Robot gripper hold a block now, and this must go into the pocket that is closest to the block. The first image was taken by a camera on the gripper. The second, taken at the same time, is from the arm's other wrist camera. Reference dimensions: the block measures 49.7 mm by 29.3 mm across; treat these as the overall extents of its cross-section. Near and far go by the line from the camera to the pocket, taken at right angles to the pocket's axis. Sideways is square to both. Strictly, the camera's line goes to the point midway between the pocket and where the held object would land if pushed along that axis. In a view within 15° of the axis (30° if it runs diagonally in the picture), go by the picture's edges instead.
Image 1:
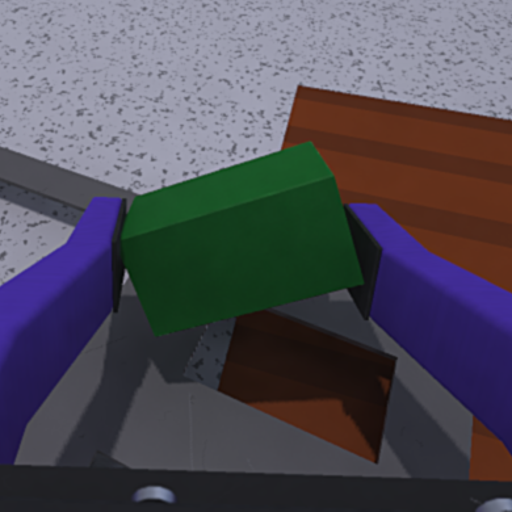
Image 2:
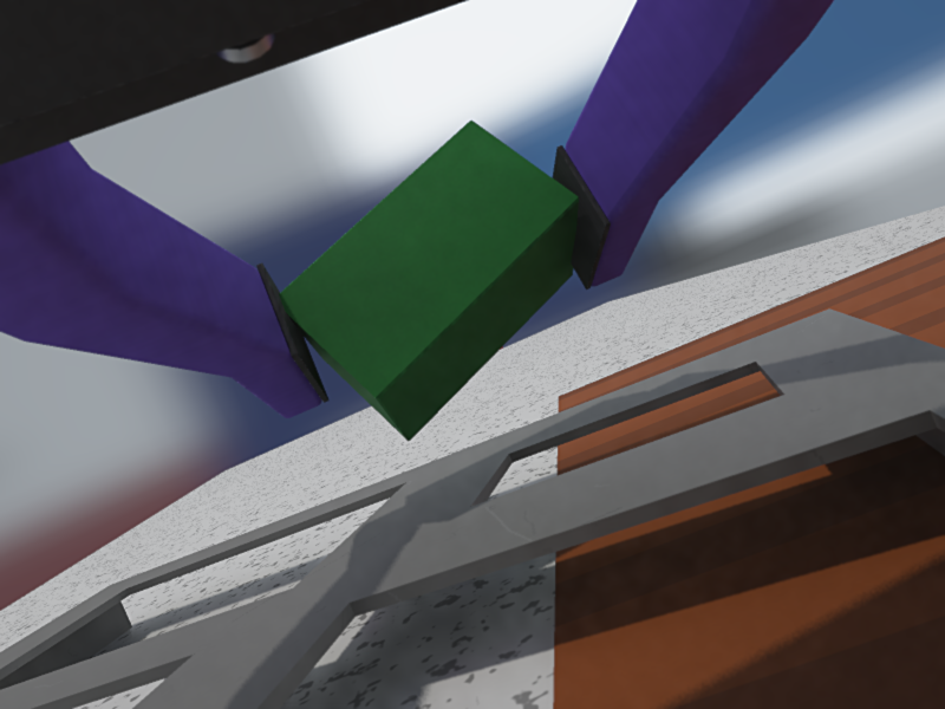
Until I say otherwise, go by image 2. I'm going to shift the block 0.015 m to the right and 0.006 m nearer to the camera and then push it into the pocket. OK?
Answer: No. Swing the block's rear end 26 degrees to the right and 19 degrees nearer to the camera, pivoting on its bottom. Twist it 25 degrees clockwise, as seen from its rear end. Then make that move, and push it straight in.
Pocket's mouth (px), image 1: [291, 365]
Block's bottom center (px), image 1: [251, 281]
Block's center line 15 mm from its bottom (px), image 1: [234, 230]
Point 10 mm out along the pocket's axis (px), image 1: [297, 346]
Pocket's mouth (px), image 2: [622, 429]
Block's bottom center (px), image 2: [489, 328]
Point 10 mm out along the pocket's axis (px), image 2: [599, 378]
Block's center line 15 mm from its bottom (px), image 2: [433, 280]
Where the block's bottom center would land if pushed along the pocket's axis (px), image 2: [544, 454]
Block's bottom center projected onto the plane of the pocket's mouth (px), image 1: [241, 336]
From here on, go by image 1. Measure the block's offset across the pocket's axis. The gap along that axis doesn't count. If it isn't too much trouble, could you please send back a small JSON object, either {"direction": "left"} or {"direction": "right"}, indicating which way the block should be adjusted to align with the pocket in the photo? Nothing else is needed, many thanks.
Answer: {"direction": "right"}
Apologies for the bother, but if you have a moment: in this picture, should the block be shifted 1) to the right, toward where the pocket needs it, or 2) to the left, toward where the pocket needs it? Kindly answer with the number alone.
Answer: 1
